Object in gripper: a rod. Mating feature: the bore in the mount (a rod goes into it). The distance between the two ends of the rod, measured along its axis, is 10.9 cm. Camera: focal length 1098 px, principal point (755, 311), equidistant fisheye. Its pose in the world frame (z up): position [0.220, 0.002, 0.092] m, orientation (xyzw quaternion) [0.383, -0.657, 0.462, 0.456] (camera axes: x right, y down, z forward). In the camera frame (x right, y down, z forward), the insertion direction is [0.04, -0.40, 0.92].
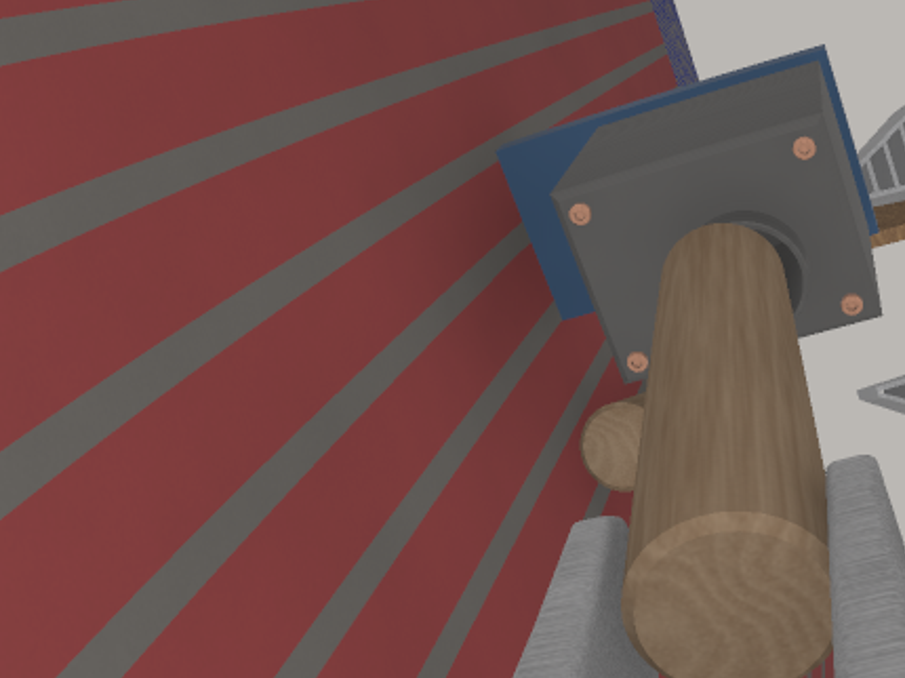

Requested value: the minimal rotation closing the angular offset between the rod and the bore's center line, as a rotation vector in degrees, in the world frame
[-5, -1, 2]
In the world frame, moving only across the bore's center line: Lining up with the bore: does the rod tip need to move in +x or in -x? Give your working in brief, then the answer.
Move right ≈ 4.3 mm, along [-0.44, -0.06, 0.90]
Move away from the camera ≈ 4.8 mm, along [-0.89, -0.12, -0.44]
x: 4.3 × -0.44 + 4.8 × -0.89 = -6.2 mm
Final answer: -x
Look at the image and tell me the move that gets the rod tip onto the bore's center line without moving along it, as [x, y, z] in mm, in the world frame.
[-6.2, -0.8, 1.7]
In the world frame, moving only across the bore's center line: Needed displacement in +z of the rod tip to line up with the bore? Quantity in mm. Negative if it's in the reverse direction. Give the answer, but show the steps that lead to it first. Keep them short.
Move right ≈ 4.3 mm, along [-0.44, -0.06, 0.90]
Move away from the camera ≈ 4.8 mm, along [-0.89, -0.12, -0.44]
z: 4.3 × 0.9 + 4.8 × -0.44 = 1.8 mm
Final answer: 1.8
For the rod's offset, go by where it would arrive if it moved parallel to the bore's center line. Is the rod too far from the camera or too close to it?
Too close to the camera, by 4.8 mm.
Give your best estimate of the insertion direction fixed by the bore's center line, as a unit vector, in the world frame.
[0.13, -0.99, 0.00]
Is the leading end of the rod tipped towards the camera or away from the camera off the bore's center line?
Away
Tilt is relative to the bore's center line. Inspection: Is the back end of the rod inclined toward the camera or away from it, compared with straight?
The back end is inclined 4° toward the camera.
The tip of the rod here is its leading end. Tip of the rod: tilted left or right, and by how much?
Left by 4°
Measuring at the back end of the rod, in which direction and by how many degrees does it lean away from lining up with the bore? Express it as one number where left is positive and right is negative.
-4°
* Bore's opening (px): (744, 284)
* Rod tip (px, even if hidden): (722, 280)
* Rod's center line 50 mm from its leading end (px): (726, 386)
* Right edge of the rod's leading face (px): (776, 287)
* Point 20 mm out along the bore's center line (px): (738, 324)
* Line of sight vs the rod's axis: 19°
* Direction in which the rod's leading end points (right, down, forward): [-0.04, -0.34, 0.94]
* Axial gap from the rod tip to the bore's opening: 11.7 mm
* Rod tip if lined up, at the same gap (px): (741, 306)
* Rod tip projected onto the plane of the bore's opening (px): (726, 259)
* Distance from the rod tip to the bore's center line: 6.4 mm
